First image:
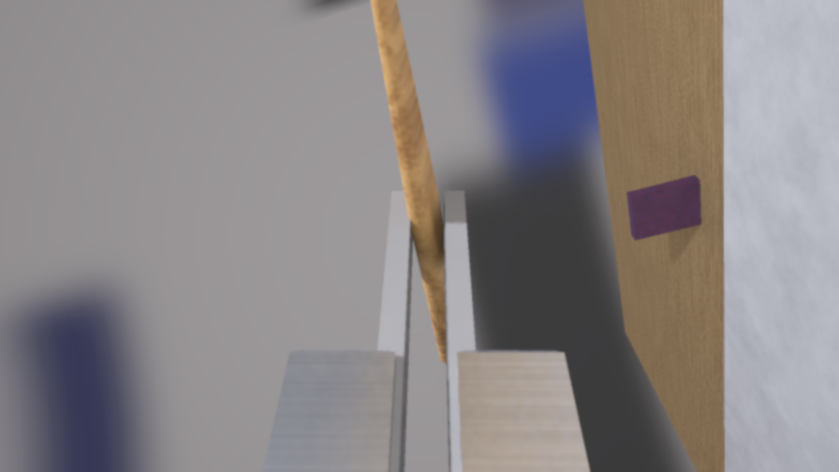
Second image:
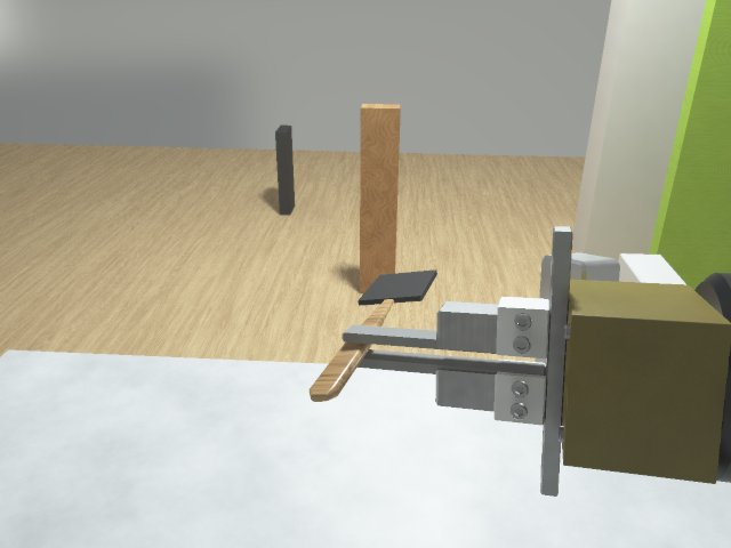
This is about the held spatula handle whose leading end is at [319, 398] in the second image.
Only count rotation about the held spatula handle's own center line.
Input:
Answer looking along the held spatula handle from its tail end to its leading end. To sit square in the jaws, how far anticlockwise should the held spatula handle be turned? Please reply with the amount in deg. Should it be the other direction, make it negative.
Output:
8
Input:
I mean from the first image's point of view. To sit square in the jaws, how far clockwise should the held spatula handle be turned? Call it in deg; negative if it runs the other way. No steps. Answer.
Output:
-8
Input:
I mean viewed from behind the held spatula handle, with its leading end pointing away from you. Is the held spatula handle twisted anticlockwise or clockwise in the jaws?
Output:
Clockwise
